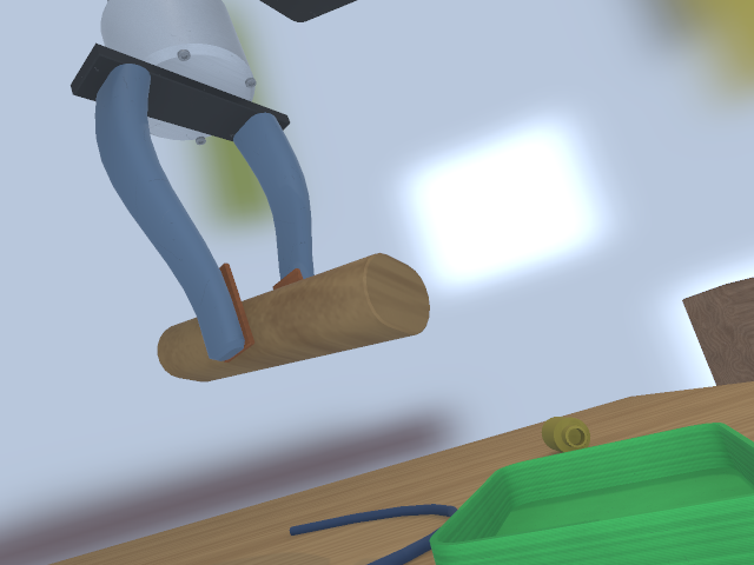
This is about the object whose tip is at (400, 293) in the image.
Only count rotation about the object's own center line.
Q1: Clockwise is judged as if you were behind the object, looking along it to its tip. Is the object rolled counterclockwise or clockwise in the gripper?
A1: counterclockwise

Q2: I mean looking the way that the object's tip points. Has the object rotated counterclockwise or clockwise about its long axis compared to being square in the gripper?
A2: counterclockwise
